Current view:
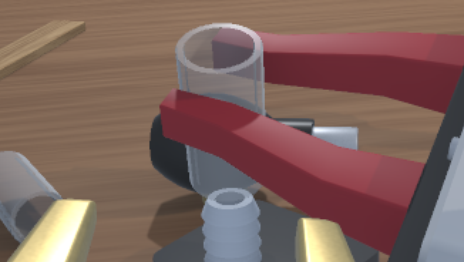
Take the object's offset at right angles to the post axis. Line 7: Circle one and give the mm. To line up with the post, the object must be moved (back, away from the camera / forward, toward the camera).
Back, away from the camera, 9 mm

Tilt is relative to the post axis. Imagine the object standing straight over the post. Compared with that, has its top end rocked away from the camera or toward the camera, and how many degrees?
Toward the camera, 17.9 degrees.
